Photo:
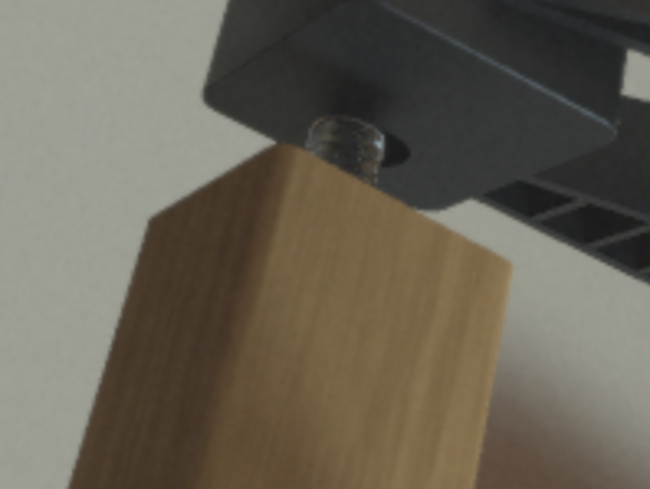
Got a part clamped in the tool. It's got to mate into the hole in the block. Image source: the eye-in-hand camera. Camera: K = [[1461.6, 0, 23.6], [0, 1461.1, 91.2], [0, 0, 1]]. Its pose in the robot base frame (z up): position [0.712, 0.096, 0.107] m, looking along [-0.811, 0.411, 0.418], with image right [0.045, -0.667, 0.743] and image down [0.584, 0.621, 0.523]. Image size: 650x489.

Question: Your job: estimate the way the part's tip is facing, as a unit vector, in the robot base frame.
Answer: [-0.86, -0.52, 0.00]

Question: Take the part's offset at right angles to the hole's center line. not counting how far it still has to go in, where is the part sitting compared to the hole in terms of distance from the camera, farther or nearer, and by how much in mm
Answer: nearer, 5 mm

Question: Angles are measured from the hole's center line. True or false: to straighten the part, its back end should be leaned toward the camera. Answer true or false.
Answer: false

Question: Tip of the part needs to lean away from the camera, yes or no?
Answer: No

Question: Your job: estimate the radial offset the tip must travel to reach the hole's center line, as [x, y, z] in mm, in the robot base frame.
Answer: [-1.1, 1.3, 4.9]

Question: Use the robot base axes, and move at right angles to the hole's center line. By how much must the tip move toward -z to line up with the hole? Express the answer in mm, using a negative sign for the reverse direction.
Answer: -5

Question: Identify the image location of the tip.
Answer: (348, 132)

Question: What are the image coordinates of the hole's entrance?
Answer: (368, 147)

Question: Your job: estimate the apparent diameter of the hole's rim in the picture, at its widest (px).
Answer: 84 px

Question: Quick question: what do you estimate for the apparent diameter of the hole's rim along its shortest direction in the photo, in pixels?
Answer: 38 px

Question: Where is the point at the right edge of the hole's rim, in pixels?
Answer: (409, 156)

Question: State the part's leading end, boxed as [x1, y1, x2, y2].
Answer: [311, 112, 384, 152]

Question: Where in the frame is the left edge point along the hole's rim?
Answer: (327, 138)

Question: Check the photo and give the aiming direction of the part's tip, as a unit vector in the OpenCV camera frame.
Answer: [0.31, -0.82, 0.48]

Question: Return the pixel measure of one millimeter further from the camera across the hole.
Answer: 4.3

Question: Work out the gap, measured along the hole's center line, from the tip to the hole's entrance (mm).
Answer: 1 mm

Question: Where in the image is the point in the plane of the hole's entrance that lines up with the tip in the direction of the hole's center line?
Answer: (350, 122)

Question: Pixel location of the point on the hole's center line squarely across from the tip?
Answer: (366, 157)

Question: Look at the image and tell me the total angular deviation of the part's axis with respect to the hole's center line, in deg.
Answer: 3°
